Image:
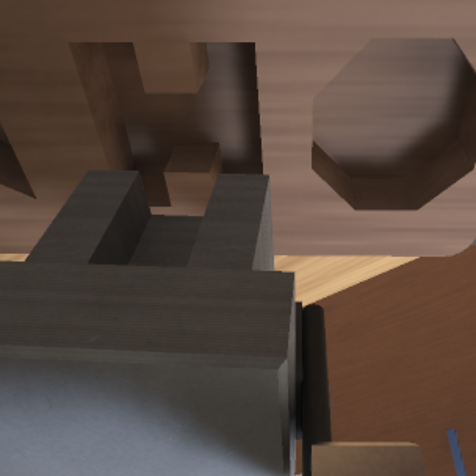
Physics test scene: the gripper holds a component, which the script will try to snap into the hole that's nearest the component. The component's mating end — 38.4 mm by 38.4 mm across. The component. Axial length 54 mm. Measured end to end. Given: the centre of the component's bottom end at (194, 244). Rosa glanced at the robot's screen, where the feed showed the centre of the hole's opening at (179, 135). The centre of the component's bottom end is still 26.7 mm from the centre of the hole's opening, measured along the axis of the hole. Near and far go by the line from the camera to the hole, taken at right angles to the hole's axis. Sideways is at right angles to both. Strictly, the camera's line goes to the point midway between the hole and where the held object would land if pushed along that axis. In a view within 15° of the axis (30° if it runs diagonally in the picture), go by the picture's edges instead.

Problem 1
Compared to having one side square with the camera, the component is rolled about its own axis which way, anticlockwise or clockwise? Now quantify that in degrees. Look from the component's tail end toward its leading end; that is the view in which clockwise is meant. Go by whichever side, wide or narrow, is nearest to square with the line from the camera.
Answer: 24° anticlockwise
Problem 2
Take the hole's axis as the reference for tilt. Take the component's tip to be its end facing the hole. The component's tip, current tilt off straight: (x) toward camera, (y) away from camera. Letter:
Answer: x
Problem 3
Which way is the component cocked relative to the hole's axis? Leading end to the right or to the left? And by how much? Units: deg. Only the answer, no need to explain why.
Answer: 1° right
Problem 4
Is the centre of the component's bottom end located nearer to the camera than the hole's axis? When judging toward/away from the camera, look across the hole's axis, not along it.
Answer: No
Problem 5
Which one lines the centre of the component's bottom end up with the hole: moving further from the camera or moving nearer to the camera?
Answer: Nearer
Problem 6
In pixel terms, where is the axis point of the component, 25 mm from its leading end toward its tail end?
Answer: (168, 321)
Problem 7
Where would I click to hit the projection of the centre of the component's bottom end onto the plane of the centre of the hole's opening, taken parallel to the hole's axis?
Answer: (211, 187)
